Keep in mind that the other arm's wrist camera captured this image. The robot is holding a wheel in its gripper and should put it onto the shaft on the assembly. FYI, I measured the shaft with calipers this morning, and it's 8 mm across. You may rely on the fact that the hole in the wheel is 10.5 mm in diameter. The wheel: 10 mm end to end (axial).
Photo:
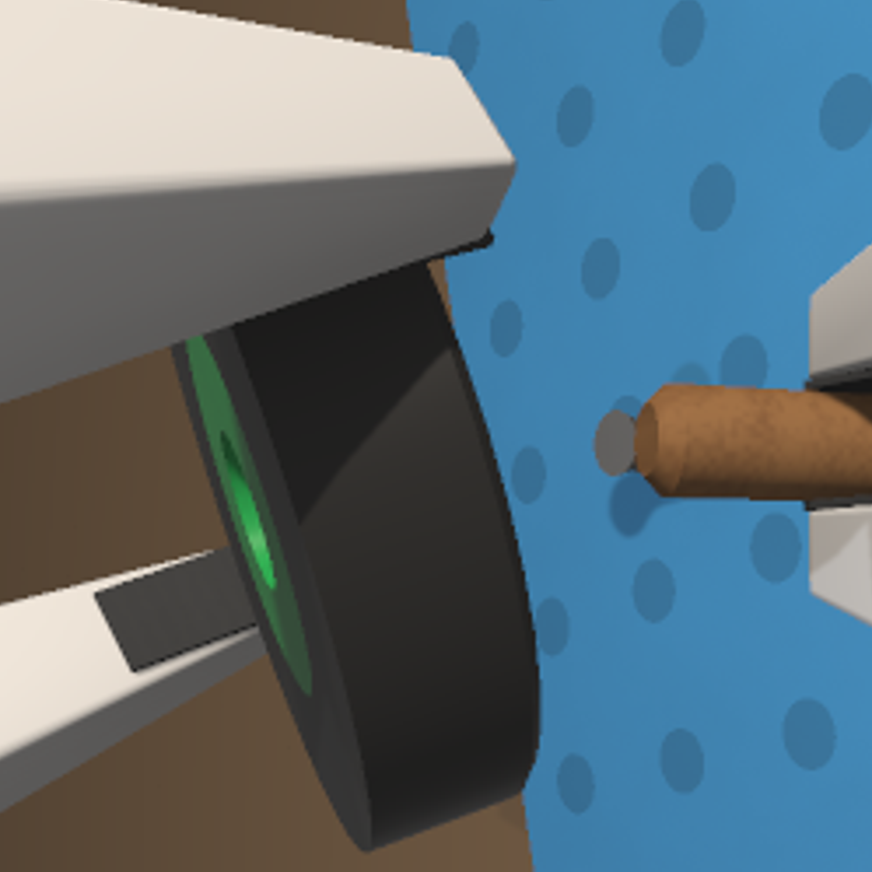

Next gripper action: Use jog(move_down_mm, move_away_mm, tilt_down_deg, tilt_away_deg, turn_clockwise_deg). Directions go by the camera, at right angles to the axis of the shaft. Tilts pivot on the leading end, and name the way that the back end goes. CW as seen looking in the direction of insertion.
jog(-2.3, 0.8, -17, 3, 0)

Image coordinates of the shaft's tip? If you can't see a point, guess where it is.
x=646, y=439

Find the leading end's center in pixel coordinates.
x=407, y=466

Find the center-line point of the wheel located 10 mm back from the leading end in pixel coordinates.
x=255, y=509

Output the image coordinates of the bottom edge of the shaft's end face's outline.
x=645, y=476

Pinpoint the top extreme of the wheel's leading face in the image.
x=306, y=113

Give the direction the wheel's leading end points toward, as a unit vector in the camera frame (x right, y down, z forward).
[0.89, -0.30, 0.35]

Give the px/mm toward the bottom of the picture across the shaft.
14.5

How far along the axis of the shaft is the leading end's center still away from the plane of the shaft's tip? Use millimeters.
16.6 mm

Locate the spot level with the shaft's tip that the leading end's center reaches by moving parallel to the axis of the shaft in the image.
x=648, y=474

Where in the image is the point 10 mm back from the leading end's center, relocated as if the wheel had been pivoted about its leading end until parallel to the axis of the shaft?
x=247, y=461
